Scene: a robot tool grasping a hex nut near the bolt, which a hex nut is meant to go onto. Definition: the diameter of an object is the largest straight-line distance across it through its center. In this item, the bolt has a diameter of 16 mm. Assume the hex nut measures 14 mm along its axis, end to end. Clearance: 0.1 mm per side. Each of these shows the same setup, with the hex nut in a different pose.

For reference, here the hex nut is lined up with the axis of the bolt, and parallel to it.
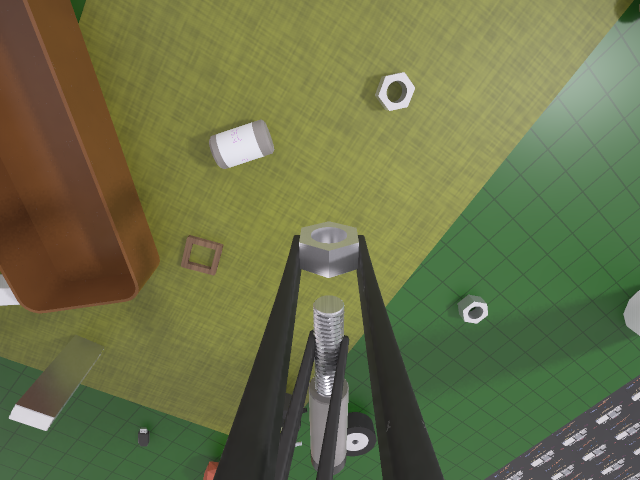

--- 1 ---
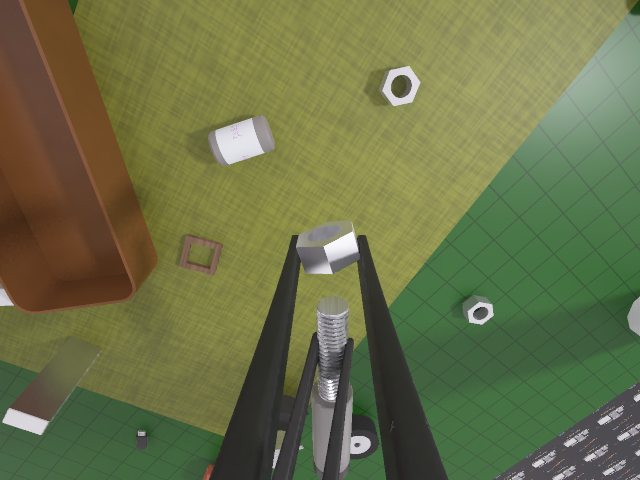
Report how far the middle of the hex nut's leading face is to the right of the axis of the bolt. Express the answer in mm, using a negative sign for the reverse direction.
-0.1
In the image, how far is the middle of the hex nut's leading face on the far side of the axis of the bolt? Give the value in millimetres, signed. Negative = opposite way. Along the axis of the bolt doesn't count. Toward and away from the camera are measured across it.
6.3
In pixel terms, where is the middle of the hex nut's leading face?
[333, 259]

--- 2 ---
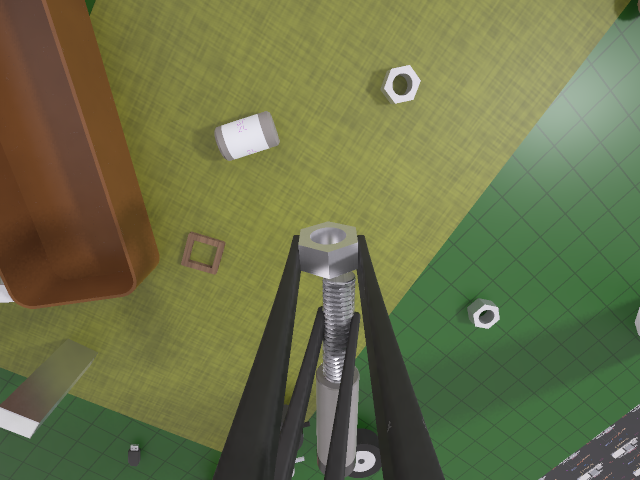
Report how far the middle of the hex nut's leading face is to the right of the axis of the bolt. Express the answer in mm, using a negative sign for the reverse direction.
-4.5
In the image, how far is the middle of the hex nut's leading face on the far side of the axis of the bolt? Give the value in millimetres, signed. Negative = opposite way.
1.7
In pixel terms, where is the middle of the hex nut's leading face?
[329, 261]

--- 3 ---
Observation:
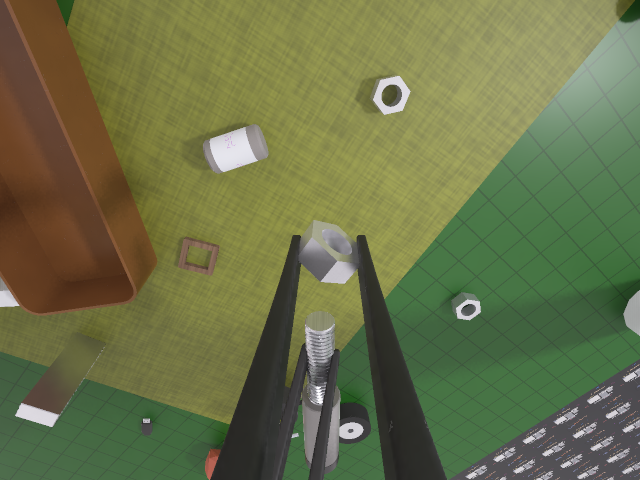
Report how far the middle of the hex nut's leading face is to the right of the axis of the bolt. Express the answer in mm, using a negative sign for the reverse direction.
0.9
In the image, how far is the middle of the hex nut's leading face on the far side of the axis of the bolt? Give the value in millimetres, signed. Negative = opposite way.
1.9
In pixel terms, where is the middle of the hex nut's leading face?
[321, 262]

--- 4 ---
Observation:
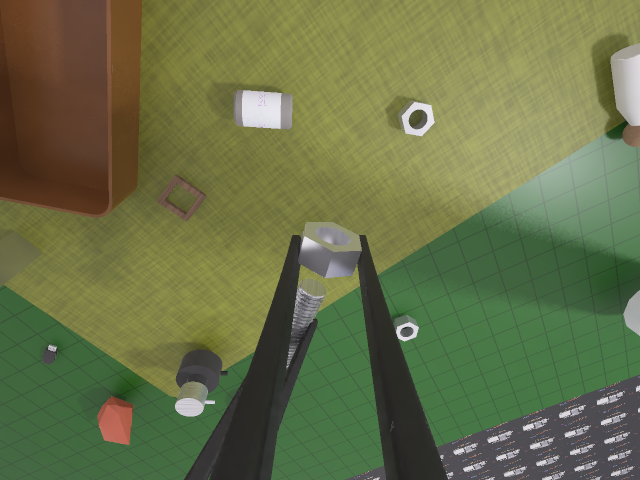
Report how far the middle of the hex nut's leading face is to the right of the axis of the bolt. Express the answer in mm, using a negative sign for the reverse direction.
-0.4
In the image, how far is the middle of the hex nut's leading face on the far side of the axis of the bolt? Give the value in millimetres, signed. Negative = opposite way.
-16.6
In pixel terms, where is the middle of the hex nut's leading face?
[324, 260]
